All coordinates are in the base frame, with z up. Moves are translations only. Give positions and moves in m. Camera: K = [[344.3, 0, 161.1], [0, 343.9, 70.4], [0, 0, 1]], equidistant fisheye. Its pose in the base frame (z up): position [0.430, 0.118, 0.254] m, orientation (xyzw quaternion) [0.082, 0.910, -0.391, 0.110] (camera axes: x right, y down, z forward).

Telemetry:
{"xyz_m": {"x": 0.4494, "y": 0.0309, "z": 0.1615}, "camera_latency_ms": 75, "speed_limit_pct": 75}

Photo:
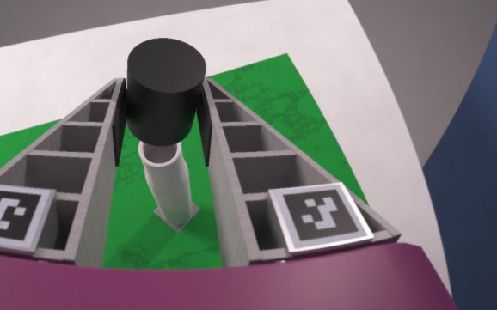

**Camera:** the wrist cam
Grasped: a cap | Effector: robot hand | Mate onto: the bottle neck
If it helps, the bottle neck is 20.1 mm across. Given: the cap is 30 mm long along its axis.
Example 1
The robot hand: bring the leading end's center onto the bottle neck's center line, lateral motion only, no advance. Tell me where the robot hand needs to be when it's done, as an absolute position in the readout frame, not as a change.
{"x": 0.4524, "y": 0.0297, "z": 0.1622}
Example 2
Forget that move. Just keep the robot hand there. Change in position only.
{"x": 0.0000, "y": 0.0000, "z": 0.0000}
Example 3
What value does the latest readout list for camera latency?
75 ms
